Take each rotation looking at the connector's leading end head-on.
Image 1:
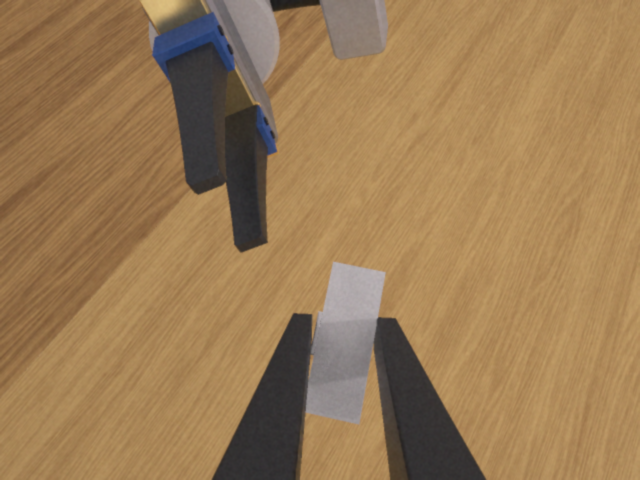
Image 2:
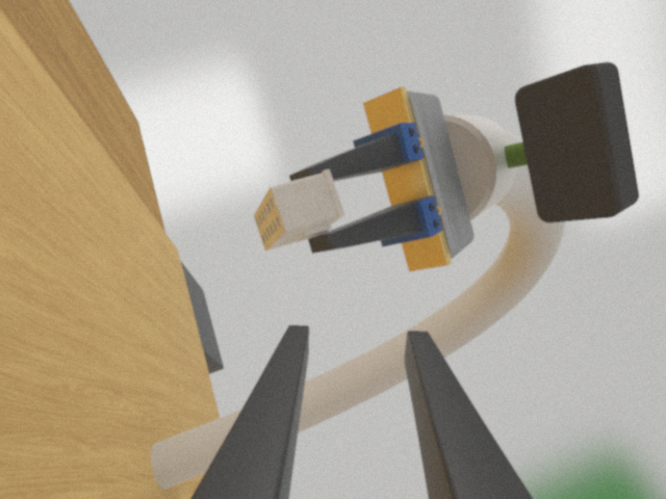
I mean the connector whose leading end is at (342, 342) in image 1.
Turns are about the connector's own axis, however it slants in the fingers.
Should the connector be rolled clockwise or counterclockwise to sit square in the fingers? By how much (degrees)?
9.1° clockwise
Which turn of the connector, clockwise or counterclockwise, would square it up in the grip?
clockwise
